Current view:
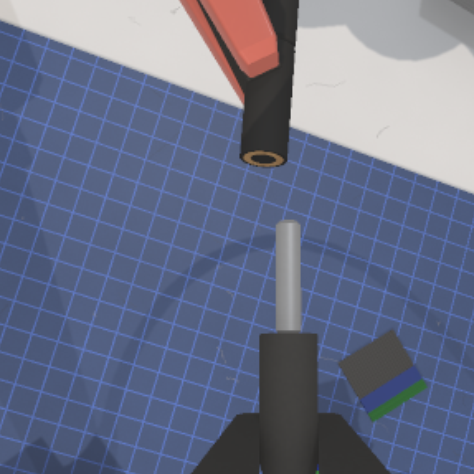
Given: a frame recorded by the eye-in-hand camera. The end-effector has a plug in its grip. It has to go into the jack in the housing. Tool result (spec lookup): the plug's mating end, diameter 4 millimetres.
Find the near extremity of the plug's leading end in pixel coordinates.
[288, 219]
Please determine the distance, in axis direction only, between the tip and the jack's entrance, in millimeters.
11 mm
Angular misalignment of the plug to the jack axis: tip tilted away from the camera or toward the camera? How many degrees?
Toward, 5°
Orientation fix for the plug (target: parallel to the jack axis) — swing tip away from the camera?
Yes
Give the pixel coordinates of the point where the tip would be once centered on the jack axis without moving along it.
[258, 223]
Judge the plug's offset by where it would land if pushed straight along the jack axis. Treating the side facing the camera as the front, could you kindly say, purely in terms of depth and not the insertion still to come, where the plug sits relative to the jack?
In front of it
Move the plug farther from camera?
Yes
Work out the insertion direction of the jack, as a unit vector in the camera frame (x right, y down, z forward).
[0.07, -0.99, 0.14]
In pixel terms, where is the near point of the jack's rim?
[263, 154]
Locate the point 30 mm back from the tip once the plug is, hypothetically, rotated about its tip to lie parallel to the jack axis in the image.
[274, 410]
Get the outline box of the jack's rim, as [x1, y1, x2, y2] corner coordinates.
[250, 154, 276, 163]
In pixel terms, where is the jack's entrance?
[263, 158]
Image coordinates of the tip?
[288, 221]
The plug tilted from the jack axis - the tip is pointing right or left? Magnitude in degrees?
Left, 4°
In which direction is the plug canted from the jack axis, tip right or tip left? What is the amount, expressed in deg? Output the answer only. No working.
Left, 4°
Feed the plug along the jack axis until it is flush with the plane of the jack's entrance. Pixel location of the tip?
[292, 155]
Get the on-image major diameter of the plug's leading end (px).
17 px
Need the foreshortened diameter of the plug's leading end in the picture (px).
4 px
